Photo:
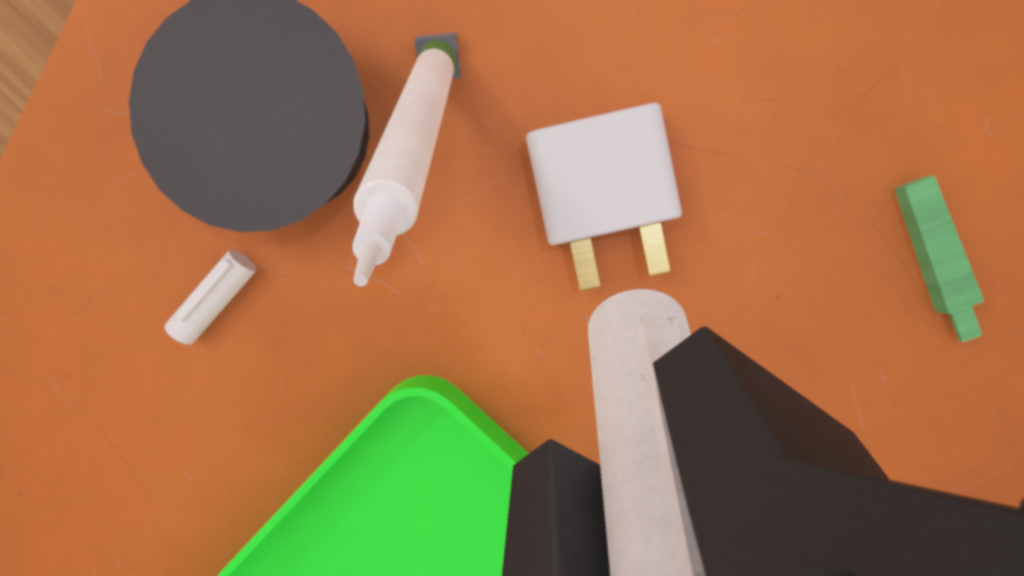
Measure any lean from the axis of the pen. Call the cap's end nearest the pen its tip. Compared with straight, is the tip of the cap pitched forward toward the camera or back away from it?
The tip is pitched forward toward the camera.
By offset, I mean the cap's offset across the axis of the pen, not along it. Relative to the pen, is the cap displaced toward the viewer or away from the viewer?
Toward the viewer
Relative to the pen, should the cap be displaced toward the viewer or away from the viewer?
Away from the viewer
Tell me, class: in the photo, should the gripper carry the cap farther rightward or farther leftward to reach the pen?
It should carry it farther leftward.
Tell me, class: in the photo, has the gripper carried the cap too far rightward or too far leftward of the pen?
It has carried it too far rightward.
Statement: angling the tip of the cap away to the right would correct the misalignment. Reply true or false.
false
